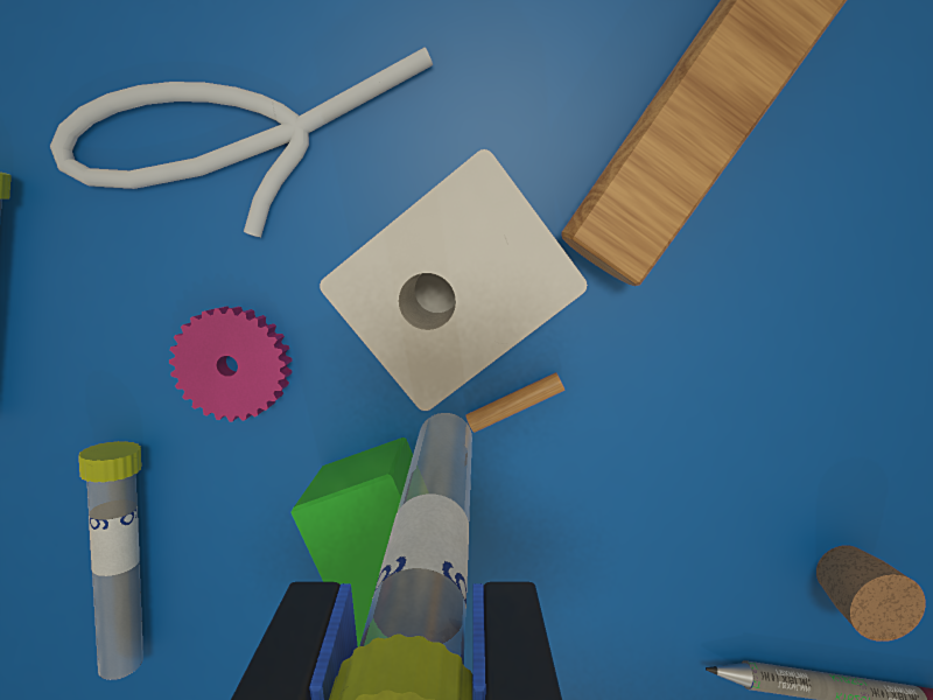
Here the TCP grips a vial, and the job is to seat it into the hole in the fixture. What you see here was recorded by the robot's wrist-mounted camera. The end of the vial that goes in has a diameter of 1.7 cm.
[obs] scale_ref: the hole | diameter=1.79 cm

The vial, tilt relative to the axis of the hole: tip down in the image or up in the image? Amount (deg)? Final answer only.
3° up
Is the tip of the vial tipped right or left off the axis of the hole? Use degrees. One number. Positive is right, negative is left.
+1
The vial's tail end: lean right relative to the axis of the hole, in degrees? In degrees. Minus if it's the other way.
-1
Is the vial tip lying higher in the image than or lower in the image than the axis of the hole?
Lower
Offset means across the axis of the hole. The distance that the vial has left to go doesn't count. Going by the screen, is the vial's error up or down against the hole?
The error is down on the screen.
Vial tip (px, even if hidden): (445, 436)
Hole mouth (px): (427, 301)
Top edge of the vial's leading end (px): (445, 414)
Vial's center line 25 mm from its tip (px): (439, 473)
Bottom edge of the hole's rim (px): (427, 329)
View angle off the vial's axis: 24°
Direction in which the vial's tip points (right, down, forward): [0.01, -0.24, 0.97]
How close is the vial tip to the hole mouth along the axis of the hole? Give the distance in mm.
Can't tell exactly from nearly end-on: roughly 0 to 9 mm. A look from the side would settle it.
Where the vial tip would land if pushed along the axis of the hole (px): (446, 433)
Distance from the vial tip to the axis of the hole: 43.4 mm
